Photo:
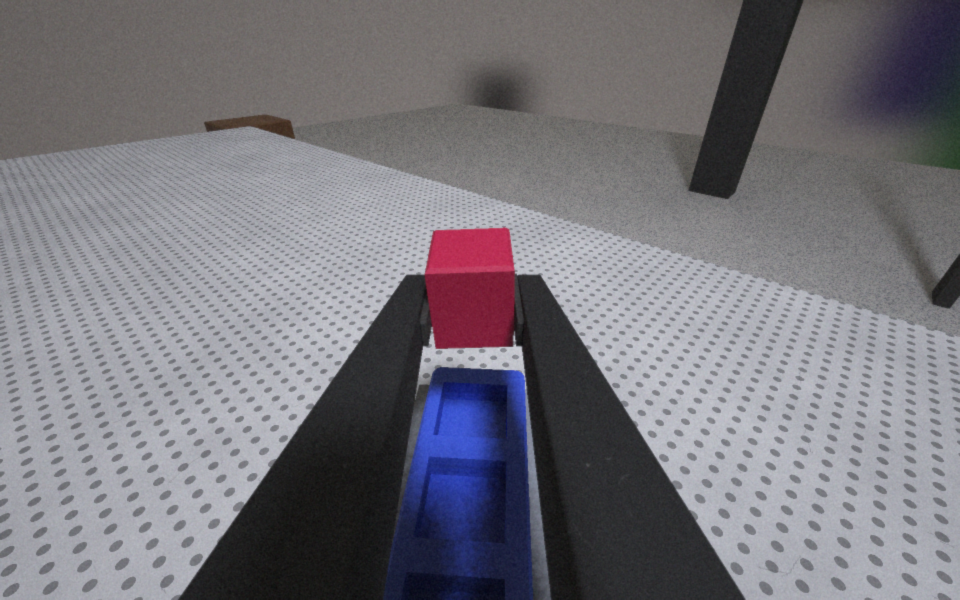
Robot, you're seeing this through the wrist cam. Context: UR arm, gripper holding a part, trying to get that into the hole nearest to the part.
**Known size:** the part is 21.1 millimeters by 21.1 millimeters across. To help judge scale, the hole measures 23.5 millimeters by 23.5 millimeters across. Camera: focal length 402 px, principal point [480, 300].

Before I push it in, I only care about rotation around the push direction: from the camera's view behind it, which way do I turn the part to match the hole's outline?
Clockwise
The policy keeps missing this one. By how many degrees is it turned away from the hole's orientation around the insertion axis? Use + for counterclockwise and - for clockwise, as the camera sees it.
4°
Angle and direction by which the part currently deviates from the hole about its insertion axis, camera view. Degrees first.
4° counterclockwise
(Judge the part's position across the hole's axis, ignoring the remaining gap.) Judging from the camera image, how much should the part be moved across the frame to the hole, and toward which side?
1 mm toward the left
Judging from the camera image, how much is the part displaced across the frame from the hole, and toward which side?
1 mm toward the right
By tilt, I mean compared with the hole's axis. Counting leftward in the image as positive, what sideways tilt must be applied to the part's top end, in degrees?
-2°
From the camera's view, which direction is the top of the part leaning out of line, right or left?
Left
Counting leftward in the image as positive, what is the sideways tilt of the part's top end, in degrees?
2°
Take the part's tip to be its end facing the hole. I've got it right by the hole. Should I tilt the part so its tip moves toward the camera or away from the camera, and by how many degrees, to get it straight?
Tip toward the camera, 4°
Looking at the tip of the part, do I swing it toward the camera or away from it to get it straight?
Toward
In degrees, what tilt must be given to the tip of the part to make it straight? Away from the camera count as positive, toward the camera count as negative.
-4°
